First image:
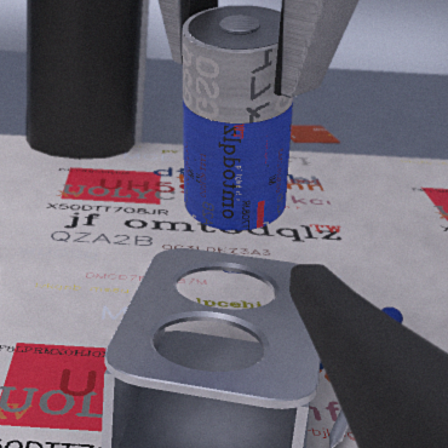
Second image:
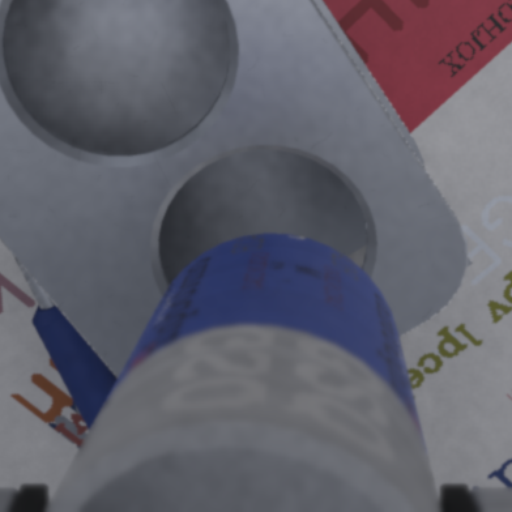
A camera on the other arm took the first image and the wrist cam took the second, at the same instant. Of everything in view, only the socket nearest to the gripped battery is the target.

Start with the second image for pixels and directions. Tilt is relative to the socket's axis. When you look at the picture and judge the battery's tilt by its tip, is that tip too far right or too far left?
The tip is too far right.

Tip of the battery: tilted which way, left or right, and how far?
5° to the right

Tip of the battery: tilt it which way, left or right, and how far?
5° to the left

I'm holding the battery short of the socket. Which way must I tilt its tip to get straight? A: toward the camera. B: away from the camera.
A

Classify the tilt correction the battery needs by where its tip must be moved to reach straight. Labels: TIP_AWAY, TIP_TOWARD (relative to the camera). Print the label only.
TIP_TOWARD
